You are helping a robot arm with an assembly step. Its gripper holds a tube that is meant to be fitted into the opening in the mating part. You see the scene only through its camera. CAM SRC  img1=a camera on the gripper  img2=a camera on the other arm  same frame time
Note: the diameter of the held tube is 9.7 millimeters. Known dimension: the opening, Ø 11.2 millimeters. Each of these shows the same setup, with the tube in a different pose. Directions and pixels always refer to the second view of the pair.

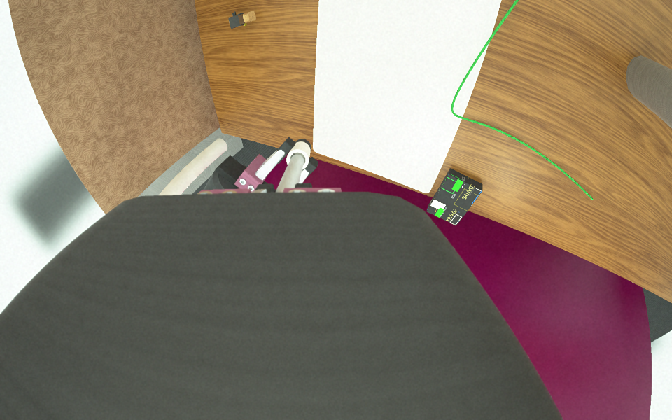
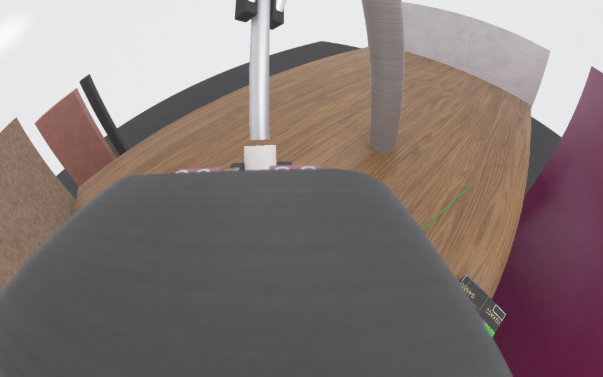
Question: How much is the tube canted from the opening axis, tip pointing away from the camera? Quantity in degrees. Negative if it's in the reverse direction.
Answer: 0

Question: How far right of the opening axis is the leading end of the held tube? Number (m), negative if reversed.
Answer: 0.0000
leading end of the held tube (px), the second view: (259, 139)
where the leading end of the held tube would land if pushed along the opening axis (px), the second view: (259, 145)
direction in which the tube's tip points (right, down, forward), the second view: [0.01, 0.98, 0.21]

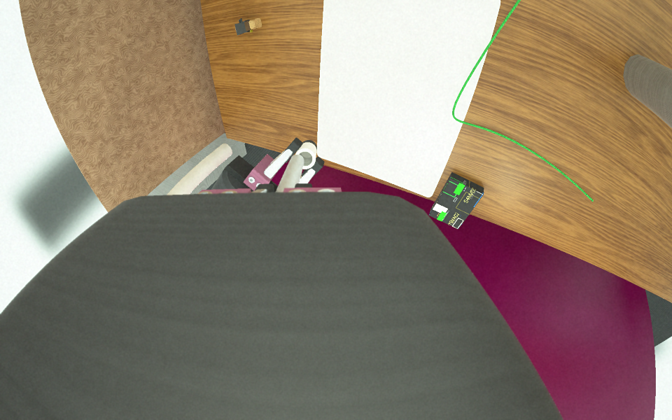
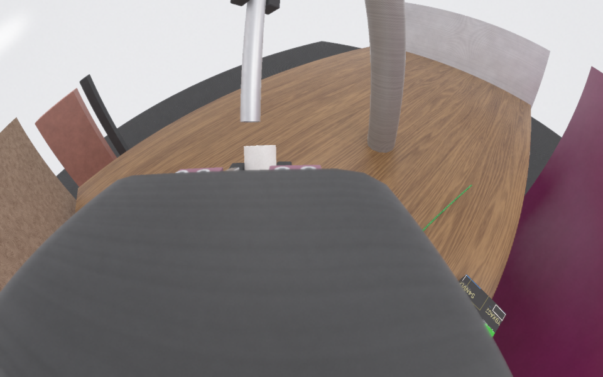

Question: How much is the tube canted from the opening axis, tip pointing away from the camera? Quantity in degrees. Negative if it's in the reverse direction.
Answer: 1

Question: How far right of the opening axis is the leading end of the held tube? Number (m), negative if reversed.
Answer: -0.0043
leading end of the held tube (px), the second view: (250, 121)
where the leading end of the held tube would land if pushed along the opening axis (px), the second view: (250, 146)
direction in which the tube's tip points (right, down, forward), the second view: [-0.02, 0.97, 0.23]

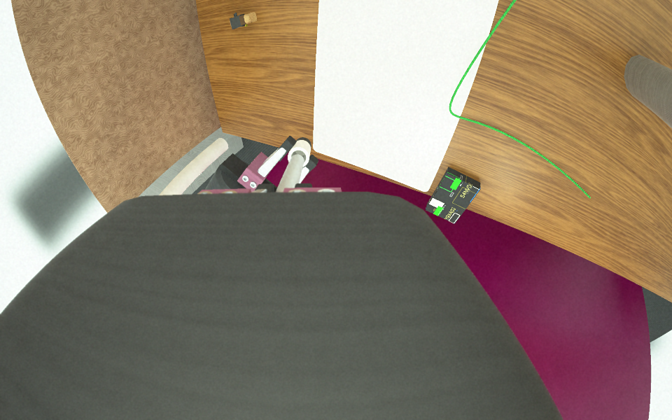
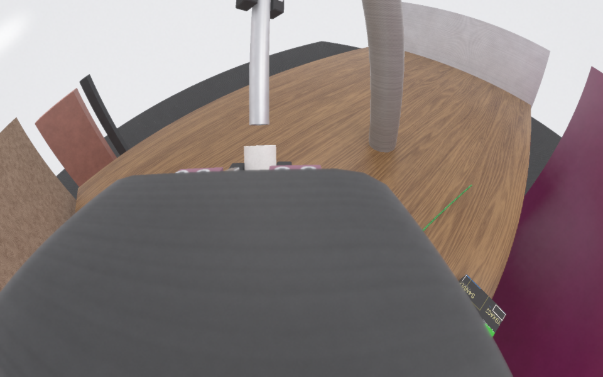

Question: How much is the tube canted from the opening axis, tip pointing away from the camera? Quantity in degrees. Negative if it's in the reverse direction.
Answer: 0

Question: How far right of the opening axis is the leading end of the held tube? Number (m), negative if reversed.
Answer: 0.0000
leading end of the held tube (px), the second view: (259, 124)
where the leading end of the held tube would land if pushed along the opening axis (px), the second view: (259, 145)
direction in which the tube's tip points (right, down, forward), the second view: [0.01, 0.98, 0.21]

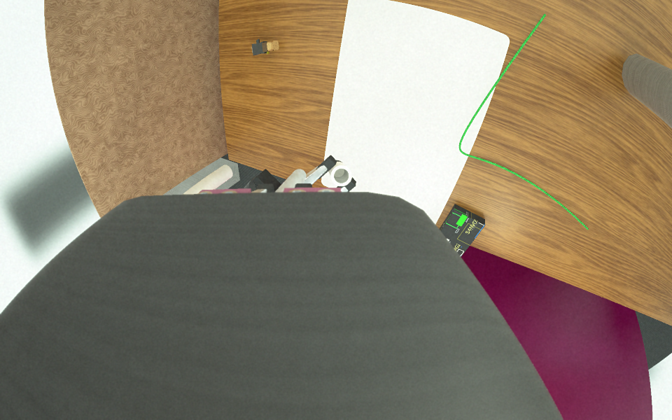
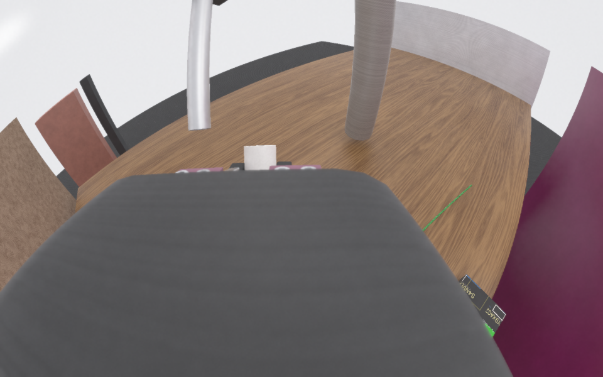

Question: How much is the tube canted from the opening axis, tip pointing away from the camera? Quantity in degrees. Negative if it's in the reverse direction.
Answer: 1

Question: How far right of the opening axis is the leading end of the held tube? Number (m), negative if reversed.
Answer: -0.0268
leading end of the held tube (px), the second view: (199, 129)
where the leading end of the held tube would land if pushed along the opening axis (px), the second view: (200, 150)
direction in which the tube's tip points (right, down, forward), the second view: [0.04, 0.97, 0.24]
